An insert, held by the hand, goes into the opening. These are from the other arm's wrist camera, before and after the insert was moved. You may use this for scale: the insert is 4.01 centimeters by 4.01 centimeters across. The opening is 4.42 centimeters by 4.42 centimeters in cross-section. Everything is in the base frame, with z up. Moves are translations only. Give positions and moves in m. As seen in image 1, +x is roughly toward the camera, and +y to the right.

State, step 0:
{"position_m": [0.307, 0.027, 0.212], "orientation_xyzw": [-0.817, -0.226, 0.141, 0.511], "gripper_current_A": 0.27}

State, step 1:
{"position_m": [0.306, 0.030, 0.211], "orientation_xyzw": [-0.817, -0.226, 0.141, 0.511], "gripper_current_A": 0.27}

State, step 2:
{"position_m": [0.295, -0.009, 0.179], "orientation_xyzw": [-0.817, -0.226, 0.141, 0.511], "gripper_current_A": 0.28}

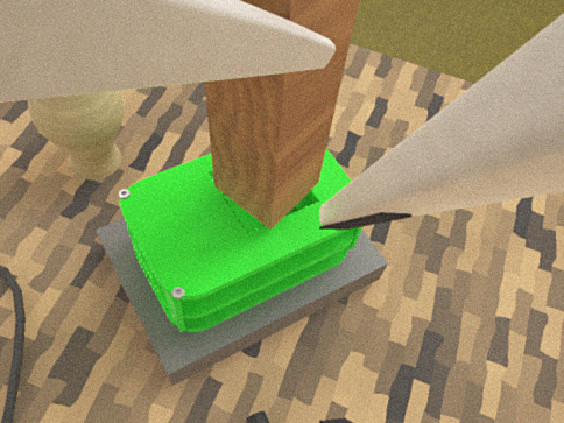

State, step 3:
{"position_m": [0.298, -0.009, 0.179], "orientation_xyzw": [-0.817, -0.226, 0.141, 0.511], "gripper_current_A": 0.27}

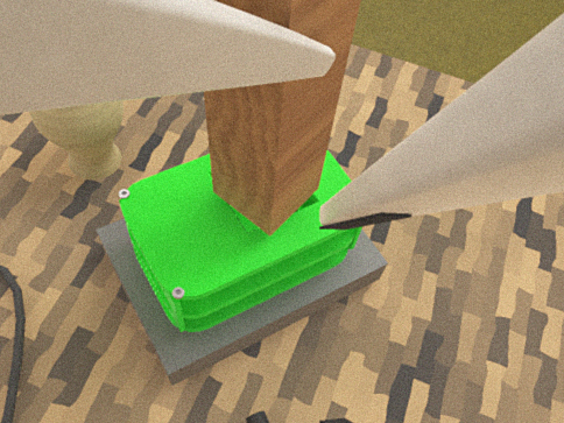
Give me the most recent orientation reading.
[-0.817, -0.226, 0.141, 0.511]
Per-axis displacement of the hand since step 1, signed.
[-0.008, -0.039, -0.032]
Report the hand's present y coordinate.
-0.009 m
